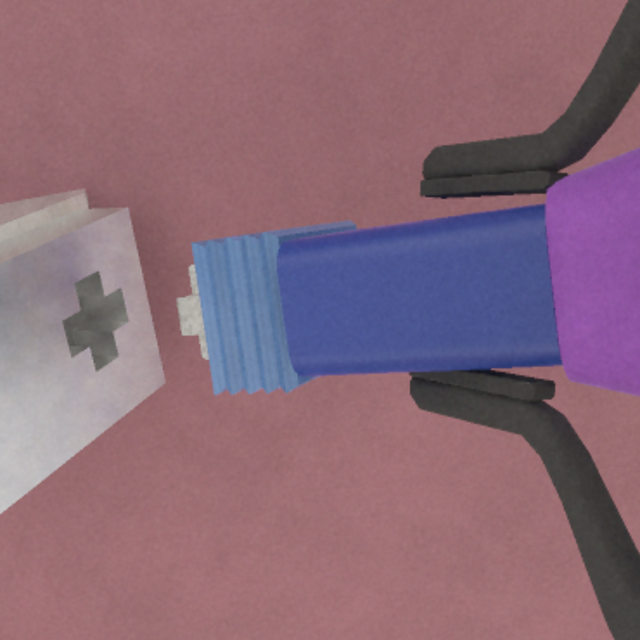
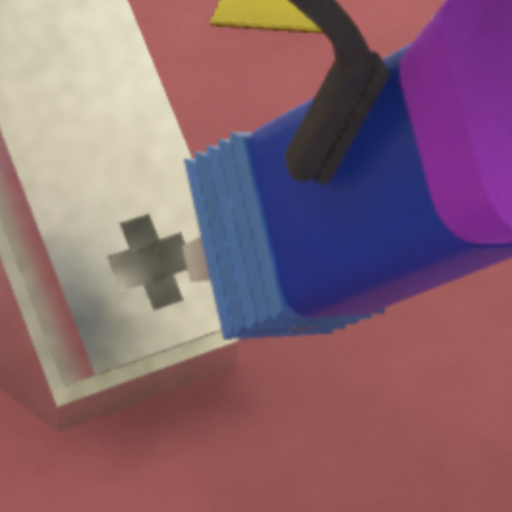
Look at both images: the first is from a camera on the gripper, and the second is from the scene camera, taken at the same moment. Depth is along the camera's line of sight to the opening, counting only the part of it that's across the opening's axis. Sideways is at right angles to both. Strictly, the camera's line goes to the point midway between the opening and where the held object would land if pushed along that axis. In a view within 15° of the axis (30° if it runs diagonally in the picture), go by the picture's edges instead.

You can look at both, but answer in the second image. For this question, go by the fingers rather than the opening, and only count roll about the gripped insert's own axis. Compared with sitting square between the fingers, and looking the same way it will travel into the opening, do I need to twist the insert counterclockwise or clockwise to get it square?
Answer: clockwise
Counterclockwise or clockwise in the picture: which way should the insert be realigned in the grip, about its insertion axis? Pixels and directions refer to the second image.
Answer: clockwise
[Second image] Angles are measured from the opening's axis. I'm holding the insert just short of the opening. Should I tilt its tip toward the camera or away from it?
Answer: Away from the camera.
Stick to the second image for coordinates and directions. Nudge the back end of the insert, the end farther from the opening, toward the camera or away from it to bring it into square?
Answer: Toward the camera
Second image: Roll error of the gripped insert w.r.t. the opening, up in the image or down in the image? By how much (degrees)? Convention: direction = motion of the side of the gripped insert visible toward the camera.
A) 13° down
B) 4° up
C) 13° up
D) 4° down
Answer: C
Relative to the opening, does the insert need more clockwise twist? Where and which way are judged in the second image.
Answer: No.
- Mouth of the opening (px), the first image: (97, 321)
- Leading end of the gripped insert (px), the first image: (205, 309)
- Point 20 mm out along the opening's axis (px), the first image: (206, 324)
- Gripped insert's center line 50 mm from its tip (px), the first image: (549, 277)
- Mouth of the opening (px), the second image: (151, 261)
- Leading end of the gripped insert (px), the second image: (222, 263)
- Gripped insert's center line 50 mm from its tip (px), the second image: (464, 149)
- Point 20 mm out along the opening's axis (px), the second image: (219, 226)
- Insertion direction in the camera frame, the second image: [-0.39, 0.33, 0.86]
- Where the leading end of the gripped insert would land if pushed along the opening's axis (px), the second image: (164, 291)
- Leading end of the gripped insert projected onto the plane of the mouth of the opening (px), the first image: (116, 307)
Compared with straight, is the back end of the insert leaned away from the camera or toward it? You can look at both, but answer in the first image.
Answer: Toward the camera
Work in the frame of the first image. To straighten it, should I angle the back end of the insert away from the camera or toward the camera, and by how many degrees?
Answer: Away from the camera, 2 degrees
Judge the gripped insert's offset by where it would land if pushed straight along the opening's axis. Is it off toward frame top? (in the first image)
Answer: Yes
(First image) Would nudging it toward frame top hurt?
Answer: Yes
